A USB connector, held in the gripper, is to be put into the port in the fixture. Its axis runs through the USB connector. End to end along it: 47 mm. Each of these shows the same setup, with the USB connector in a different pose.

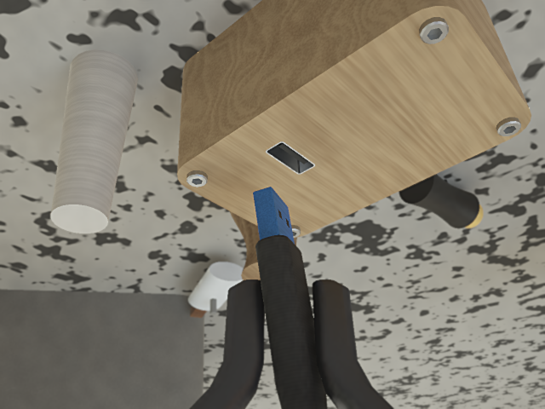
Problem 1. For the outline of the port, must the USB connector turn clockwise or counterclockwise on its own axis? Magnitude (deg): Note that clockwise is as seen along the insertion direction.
counterclockwise, 20.8°
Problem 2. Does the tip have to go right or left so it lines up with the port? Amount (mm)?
right, 5.4 mm
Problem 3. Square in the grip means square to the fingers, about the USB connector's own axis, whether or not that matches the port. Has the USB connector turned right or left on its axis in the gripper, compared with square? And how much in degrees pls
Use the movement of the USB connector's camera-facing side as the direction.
left, 19.8°
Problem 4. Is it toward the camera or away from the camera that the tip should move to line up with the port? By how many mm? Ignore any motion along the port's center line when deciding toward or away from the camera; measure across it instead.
toward, 1.1 mm
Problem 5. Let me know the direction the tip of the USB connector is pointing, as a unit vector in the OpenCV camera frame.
[-0.15, -0.88, 0.45]
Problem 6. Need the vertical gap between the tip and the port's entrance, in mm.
10.5 mm

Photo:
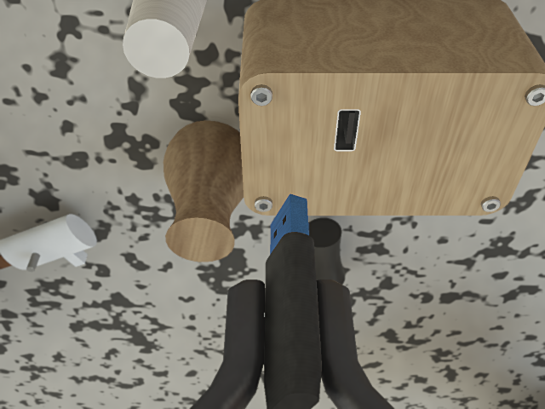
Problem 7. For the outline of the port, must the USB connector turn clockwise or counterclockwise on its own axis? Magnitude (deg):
counterclockwise, 22.7°
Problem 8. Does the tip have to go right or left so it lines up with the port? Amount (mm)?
right, 15.8 mm
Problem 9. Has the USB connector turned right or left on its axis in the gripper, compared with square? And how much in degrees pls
right, 22.7°
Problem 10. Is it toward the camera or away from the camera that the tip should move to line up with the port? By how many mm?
toward, 8.5 mm
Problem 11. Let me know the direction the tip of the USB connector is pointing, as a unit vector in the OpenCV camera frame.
[0.00, -0.73, 0.68]
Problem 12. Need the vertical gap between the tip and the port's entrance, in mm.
17.5 mm

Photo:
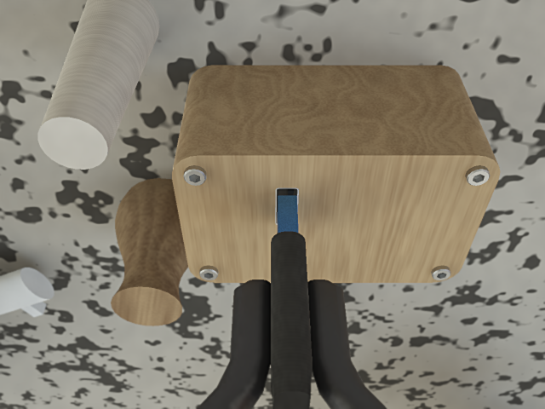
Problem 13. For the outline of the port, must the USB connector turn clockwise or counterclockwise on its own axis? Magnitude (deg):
0.0°
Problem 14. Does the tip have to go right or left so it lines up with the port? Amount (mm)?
0.0 mm
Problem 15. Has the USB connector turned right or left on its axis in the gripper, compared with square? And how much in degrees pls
0.0°
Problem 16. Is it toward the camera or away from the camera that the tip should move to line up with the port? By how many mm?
0.0 mm
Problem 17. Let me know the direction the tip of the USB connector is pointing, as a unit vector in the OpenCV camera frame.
[0.00, -0.72, 0.69]
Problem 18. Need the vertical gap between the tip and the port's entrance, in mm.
1.7 mm

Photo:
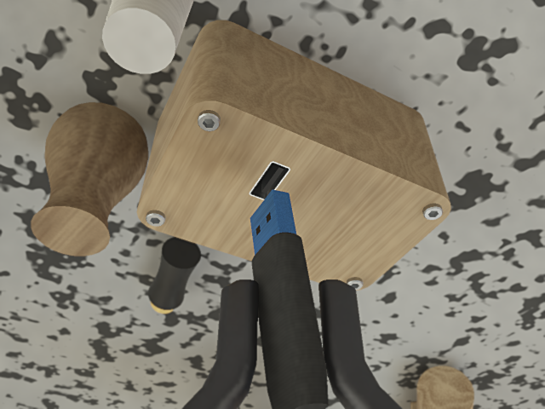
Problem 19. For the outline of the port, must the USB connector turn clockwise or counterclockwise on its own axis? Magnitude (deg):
clockwise, 1.0°
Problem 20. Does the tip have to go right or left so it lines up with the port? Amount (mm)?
0.0 mm
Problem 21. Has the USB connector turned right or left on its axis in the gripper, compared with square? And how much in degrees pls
right, 27.3°
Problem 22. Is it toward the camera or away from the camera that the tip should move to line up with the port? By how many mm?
away, 2.2 mm
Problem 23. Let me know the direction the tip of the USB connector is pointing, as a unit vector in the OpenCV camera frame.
[-0.13, -0.81, 0.57]
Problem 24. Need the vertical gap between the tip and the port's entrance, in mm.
10.3 mm

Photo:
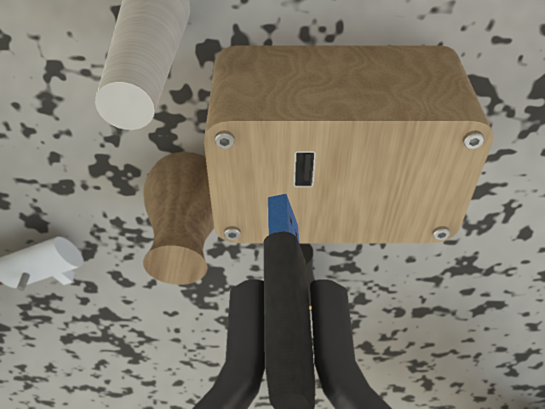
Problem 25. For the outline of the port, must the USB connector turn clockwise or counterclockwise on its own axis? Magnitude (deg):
clockwise, 15.3°
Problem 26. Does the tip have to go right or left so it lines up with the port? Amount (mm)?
right, 5.7 mm
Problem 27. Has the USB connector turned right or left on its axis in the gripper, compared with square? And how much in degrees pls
left, 15.3°
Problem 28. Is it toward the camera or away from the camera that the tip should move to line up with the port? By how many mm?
away, 5.6 mm
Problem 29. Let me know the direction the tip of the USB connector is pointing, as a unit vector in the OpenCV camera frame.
[-0.02, -0.73, 0.68]
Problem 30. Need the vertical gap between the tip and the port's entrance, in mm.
20.4 mm

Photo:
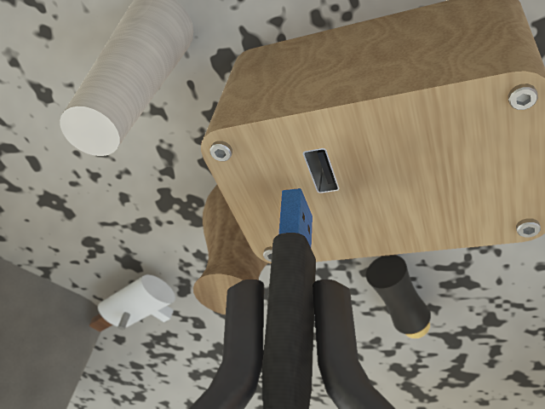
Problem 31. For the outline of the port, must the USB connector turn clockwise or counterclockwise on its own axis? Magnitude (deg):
counterclockwise, 4.6°
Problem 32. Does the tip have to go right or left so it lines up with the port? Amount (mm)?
right, 4.2 mm
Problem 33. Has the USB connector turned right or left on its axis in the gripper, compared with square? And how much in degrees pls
left, 16.1°
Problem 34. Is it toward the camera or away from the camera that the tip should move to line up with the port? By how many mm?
toward, 6.5 mm
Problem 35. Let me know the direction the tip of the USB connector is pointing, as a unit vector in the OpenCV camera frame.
[0.07, -0.83, 0.55]
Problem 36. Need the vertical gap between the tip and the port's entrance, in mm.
5.0 mm

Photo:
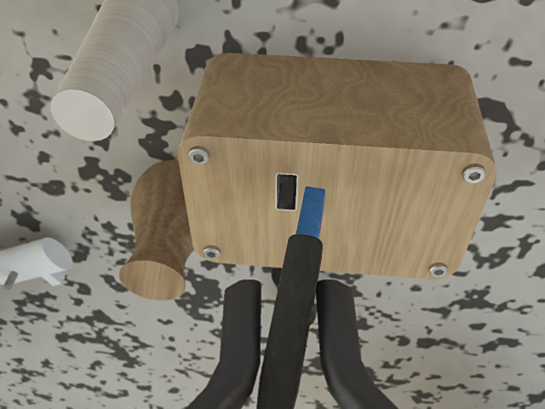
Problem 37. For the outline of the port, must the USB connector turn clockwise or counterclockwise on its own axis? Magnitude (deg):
0.0°
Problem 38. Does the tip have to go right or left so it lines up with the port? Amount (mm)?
left, 6.9 mm
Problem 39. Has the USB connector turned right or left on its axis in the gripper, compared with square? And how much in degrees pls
left, 2.7°
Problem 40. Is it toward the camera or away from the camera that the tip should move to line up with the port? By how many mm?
away, 7.0 mm
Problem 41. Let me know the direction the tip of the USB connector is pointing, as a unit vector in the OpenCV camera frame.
[0.20, -0.88, 0.43]
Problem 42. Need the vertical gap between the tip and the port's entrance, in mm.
8.5 mm
